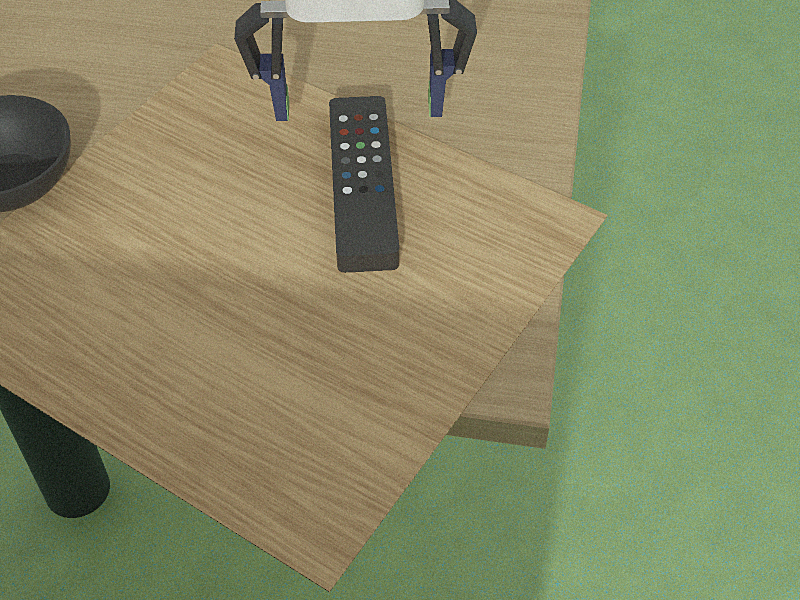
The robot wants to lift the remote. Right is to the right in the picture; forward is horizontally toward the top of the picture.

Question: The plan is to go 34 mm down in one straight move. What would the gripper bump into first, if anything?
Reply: The table
